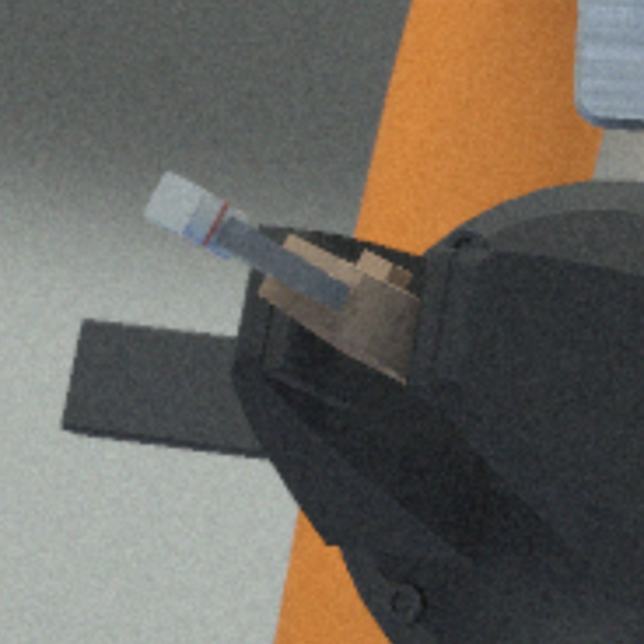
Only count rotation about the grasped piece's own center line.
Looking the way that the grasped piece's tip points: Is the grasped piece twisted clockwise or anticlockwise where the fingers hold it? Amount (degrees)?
19° anticlockwise
